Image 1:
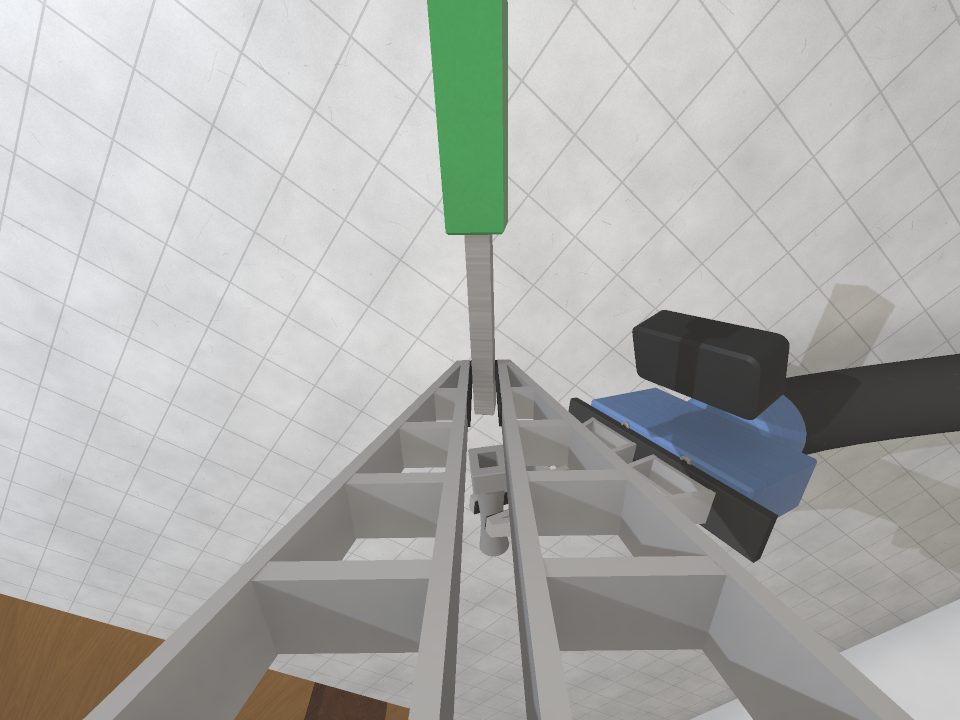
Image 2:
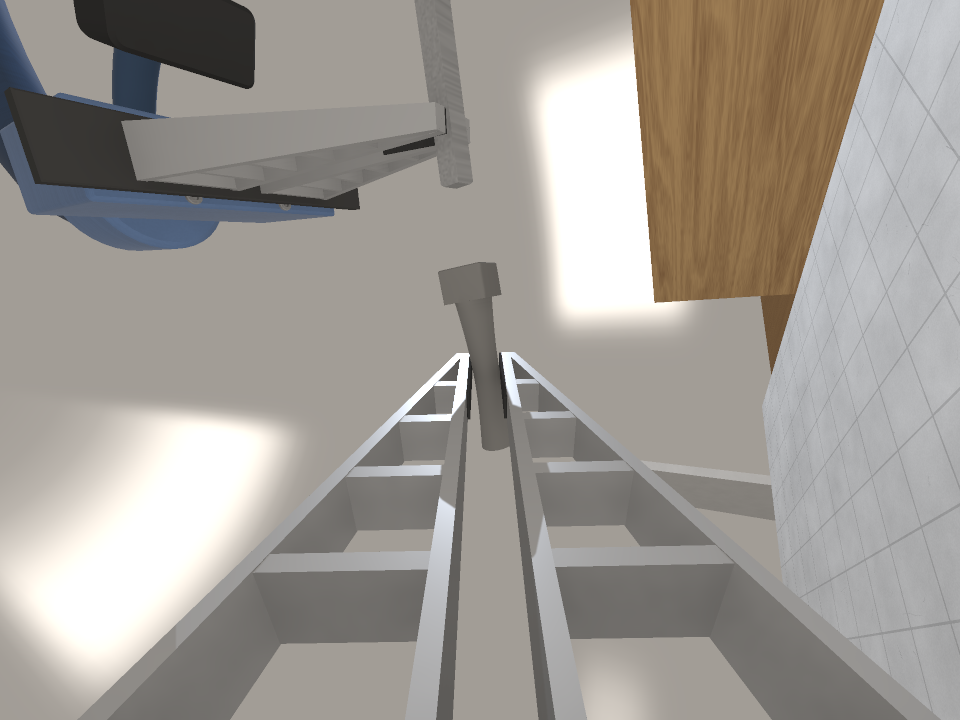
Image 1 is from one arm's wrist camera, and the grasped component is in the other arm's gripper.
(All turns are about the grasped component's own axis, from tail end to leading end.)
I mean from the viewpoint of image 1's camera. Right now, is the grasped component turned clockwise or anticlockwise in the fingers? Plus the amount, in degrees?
clockwise, 23 deg

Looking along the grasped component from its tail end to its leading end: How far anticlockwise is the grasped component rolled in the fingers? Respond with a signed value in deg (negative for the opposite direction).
23

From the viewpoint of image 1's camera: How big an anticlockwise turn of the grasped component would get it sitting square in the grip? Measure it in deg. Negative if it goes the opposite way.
23
